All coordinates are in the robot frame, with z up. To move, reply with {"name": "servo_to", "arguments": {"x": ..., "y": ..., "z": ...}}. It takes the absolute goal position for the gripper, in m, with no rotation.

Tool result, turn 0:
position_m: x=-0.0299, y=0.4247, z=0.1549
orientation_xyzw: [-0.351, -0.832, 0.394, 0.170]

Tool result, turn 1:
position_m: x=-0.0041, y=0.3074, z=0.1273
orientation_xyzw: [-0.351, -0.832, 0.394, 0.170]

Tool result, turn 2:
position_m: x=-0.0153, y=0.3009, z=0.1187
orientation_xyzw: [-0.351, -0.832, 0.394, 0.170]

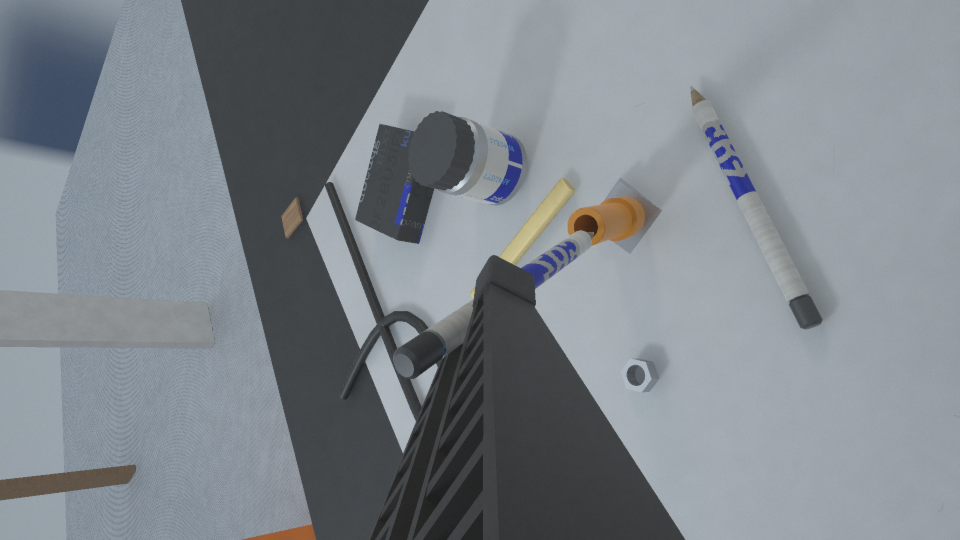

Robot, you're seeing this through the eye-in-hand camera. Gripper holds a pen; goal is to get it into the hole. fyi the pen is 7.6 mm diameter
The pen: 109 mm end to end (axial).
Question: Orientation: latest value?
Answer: [-0.351, -0.832, 0.394, 0.170]
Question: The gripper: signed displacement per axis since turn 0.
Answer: x=0.0146, y=-0.1238, z=-0.0362
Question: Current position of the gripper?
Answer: x=-0.0153, y=0.3009, z=0.1187
